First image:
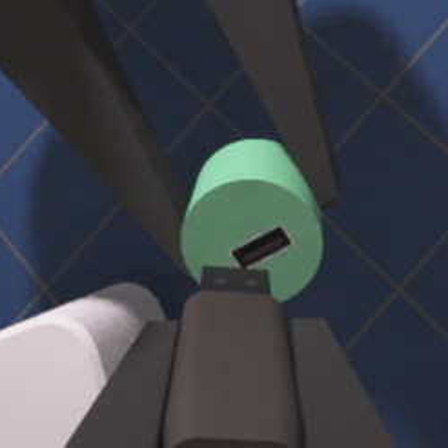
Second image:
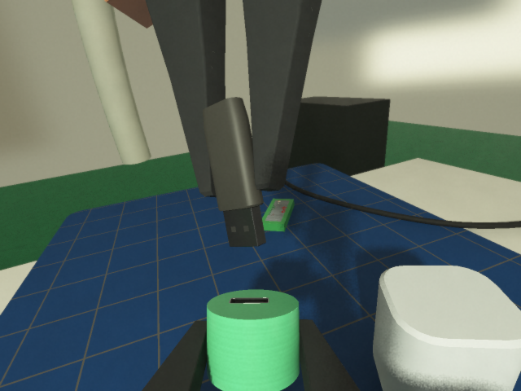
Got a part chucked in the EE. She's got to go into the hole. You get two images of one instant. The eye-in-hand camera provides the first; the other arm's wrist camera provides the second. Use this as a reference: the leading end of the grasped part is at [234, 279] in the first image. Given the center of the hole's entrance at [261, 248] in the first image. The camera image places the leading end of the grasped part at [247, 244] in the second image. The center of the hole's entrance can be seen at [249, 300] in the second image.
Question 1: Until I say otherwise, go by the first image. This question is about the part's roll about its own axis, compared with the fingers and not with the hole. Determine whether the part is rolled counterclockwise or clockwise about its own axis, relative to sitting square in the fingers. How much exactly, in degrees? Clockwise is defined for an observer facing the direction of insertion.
Clockwise, 5.7°

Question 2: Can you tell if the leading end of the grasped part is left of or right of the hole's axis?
Left

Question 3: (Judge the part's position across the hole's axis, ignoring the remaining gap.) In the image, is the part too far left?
Yes

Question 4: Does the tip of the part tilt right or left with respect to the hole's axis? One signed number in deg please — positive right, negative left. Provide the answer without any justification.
-4.2

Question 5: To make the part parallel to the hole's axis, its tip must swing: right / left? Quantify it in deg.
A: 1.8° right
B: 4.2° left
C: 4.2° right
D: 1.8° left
C

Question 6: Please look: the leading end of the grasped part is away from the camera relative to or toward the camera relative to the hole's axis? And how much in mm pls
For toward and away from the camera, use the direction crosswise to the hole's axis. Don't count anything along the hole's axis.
Toward, 5.6 mm

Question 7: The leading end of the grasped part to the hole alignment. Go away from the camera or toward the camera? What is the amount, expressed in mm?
Away, 5.6 mm

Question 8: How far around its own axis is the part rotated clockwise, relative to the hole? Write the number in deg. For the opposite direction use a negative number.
36.5

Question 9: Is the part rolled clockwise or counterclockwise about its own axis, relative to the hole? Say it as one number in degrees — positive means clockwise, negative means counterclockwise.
36.5

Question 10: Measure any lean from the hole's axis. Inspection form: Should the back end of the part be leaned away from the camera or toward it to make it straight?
The back end should be leaned 10.0° away from the camera.
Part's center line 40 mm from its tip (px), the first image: [233, 440]
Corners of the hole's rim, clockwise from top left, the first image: [230, 251], [280, 225], [292, 244], [242, 270]
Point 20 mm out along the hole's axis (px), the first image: [255, 311]
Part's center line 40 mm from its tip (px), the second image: [224, 119]
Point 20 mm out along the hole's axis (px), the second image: [248, 241]
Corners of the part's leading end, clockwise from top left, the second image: [229, 247], [238, 243], [266, 242], [258, 246]
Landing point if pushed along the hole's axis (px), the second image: [248, 307]
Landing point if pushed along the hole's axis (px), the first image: [243, 221]
